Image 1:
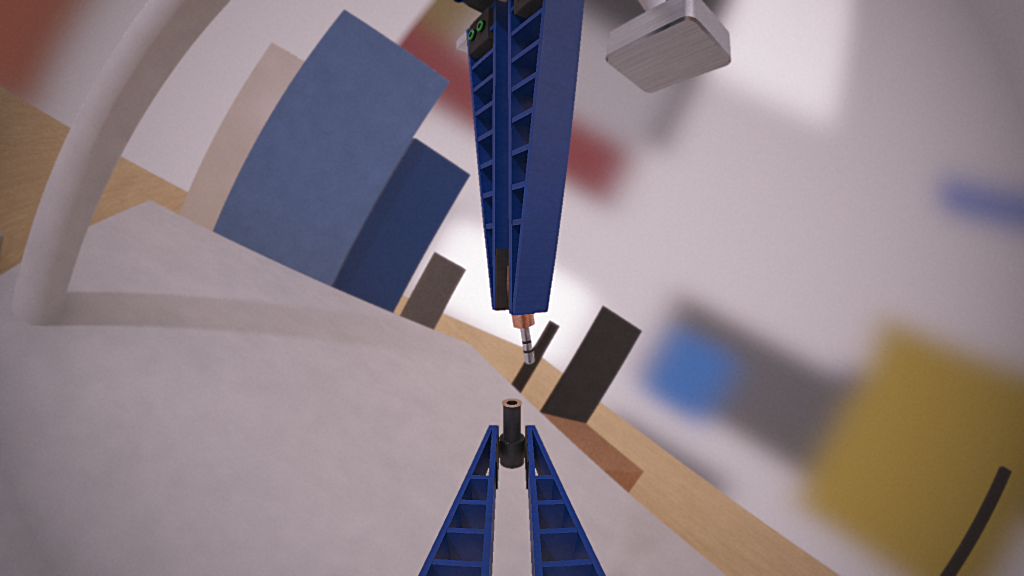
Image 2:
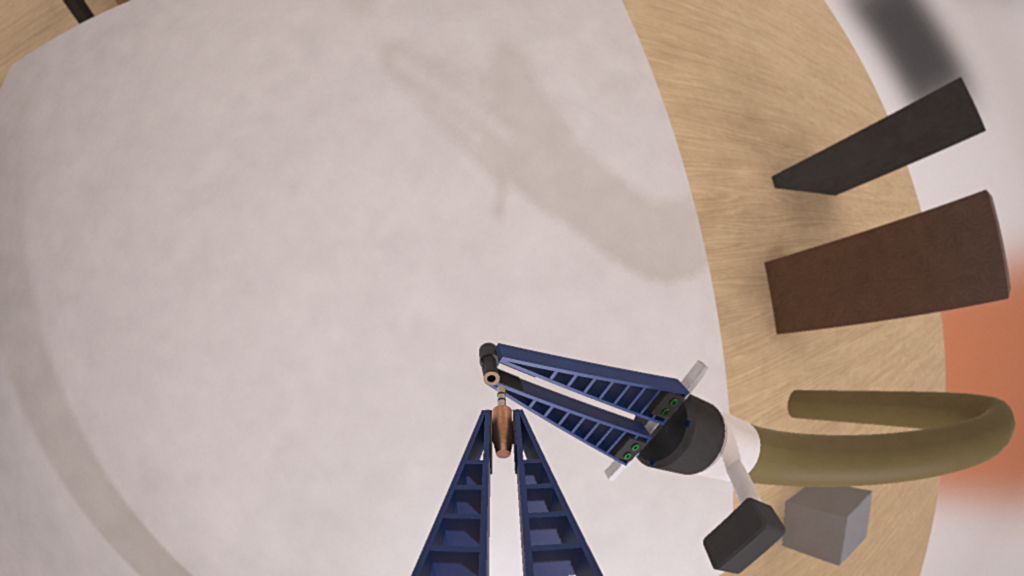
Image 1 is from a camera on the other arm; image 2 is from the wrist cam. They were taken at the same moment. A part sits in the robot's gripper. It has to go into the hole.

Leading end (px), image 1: (530, 362)
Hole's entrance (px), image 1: (511, 402)
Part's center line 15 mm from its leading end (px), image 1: (523, 322)
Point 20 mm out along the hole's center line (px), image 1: (511, 351)
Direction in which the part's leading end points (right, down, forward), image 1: [0.16, 0.97, 0.18]
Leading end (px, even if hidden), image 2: (501, 387)
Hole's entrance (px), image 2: (491, 378)
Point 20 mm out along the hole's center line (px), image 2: (494, 404)
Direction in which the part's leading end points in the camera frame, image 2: [-0.04, -0.47, 0.88]
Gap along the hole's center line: 15.9 mm
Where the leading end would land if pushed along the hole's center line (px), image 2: (498, 368)
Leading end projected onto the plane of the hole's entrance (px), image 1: (529, 402)
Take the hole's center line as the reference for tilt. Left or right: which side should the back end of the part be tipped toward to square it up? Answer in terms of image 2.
Right
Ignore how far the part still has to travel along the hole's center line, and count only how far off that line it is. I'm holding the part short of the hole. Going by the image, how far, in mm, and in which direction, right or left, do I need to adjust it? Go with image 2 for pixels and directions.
3.7 mm, left
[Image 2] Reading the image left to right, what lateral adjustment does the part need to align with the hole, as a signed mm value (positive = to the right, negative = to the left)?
-3.7 mm
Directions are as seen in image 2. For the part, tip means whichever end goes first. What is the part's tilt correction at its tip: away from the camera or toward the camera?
The tip needs 8° away from the camera.
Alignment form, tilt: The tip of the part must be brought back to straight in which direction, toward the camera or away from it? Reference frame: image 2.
The tip must be brought back 8° away from the camera.
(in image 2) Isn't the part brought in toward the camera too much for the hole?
Yes
